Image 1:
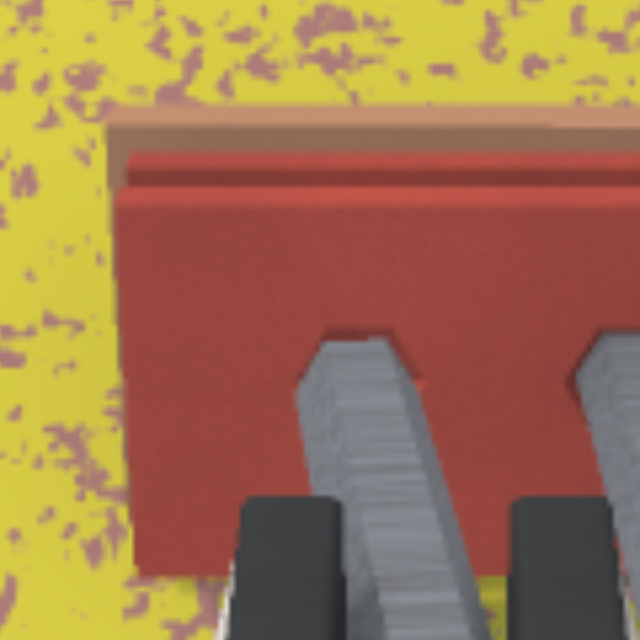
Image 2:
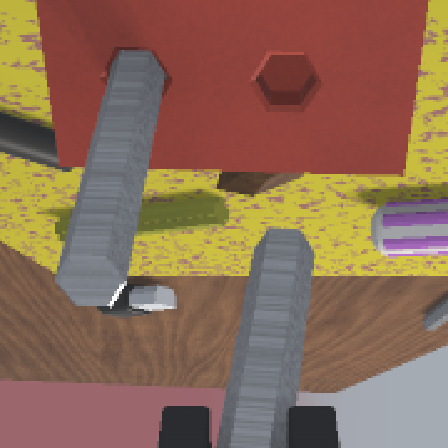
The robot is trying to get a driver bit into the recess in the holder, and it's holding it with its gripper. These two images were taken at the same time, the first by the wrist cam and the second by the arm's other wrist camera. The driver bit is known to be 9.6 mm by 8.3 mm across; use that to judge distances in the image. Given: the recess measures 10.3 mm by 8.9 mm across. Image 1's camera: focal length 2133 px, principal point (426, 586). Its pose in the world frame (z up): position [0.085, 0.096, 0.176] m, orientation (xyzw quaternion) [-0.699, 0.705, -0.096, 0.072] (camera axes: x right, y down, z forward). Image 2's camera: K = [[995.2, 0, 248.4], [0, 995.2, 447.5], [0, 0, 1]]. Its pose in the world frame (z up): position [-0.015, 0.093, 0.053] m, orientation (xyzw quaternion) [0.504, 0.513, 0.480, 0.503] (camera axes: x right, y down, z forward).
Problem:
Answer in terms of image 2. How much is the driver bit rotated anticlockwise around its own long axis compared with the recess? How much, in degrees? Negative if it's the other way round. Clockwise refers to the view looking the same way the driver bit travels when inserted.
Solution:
1
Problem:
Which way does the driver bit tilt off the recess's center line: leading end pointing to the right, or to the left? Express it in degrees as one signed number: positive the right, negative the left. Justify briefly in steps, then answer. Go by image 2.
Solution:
Leading end at (284, 248)
30 mm back along its center line: (264, 379)
If it were straight, that would be at (282, 380)
The difference has a component of 18.9 px to the left
At about 7.34 px/mm, that's 18.9 / 7.34 = 2.6 mm
Its tail end leans asin(2.6 / 30) = 5° that way, so its leading end points to the right
Answer: 5
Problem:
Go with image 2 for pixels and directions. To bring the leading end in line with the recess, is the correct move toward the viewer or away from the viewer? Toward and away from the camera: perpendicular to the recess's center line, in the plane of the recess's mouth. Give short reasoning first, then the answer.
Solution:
Image 2: leading end at (284, 248), recess at (285, 82)
Image 1: leading end at (355, 387), recess at (360, 382)
Let g be the gap along the axis, d the offset away from image 2's camera, and s the offset to the right in image 2
s ≈ 0.2 mm
In image 2 it looks 24.4 mm out along the axis: 0.45 g + 0.89 d = 24.4
In image 1 it looks 0.4 mm out along the axis: 0.37 g - 0.93 d + 0.02 s = 0.4
Solving: g = 30.8 mm, d = 11.8 mm
Answer: Toward
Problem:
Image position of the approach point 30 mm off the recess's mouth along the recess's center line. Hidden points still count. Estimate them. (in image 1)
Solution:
(361, 520)
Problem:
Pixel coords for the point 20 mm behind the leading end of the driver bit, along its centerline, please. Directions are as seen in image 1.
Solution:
(380, 493)
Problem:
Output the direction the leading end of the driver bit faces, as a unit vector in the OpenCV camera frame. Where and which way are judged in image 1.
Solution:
[-0.12, -0.46, 0.88]
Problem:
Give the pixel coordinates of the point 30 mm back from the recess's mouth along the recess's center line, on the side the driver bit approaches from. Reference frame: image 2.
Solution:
(284, 180)
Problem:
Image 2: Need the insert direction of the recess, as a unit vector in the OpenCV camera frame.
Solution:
[0.03, -0.73, 0.68]
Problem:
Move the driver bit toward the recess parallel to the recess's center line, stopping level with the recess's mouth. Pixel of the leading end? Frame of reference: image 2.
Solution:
(286, 146)
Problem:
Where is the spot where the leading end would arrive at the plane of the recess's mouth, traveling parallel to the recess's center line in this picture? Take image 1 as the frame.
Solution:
(354, 262)
